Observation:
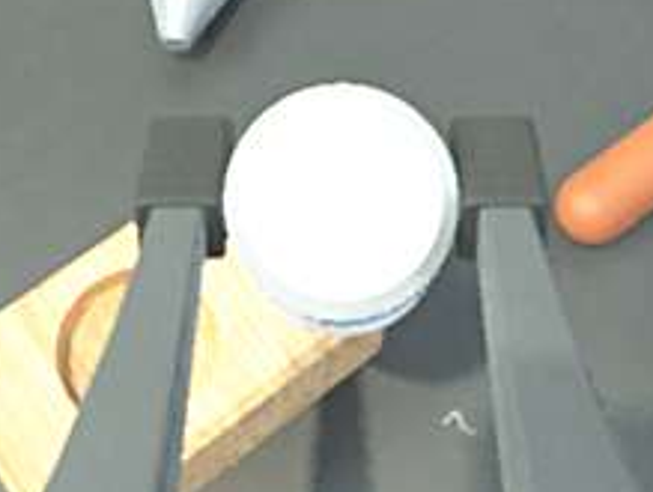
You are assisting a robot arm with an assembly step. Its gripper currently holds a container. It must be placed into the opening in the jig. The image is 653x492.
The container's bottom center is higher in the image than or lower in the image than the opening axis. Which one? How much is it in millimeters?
Higher, 3 mm

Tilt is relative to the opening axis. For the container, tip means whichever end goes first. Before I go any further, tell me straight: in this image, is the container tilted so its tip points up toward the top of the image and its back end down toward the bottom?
Yes

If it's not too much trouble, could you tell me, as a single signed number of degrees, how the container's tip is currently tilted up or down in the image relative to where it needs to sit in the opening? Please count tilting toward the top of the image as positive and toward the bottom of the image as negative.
+12°

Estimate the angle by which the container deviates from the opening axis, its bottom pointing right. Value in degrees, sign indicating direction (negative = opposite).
2

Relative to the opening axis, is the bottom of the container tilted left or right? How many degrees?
Right, 2 degrees
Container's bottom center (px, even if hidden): (342, 238)
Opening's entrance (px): (136, 346)
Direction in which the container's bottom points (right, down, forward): [0.00, 0.33, 0.94]
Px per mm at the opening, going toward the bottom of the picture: 6.4
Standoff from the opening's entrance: 47 mm
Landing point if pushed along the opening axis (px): (331, 331)
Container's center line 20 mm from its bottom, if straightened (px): (349, 184)
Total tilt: 12 degrees
